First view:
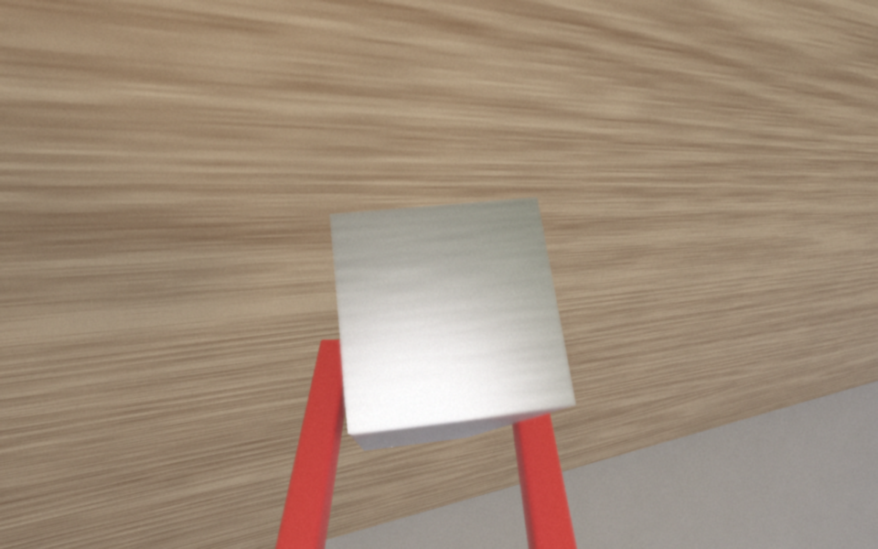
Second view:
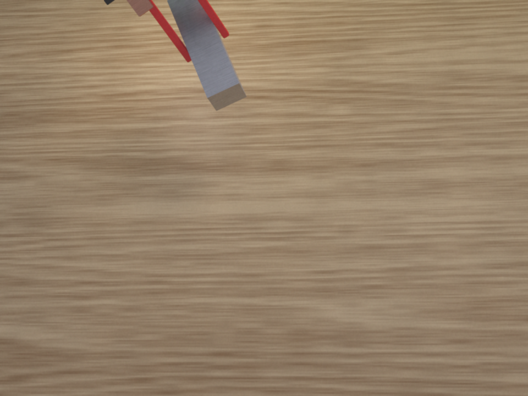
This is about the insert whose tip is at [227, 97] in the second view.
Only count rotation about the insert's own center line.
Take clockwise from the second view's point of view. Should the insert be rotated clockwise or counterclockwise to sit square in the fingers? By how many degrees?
counterclockwise, 7.2°
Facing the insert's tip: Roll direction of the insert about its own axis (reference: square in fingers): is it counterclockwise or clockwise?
clockwise
